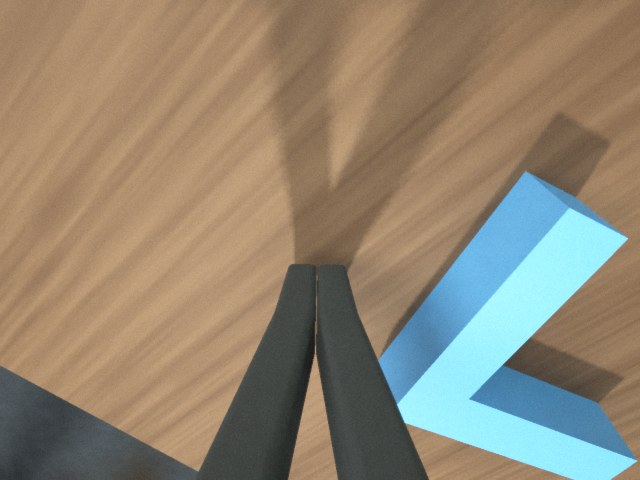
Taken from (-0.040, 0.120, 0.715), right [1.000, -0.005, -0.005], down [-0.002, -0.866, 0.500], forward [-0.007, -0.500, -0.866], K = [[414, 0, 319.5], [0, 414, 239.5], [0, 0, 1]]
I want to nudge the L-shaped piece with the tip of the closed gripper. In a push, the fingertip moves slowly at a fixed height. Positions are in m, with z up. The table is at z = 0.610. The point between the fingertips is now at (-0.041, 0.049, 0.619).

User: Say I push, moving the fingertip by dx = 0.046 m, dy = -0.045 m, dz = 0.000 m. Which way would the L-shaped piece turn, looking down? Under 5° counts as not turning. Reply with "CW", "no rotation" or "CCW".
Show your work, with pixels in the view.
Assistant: The push goes from (316, 288) to (454, 395).
In the view, it goes mostly right.
The center of mass is at (500, 365). Projected to the push's height, it's at (498, 360).
The push's line passes below the center of mass.
Pushing right, below the center of mass, turns it counterclockwise.
Answer: CCW
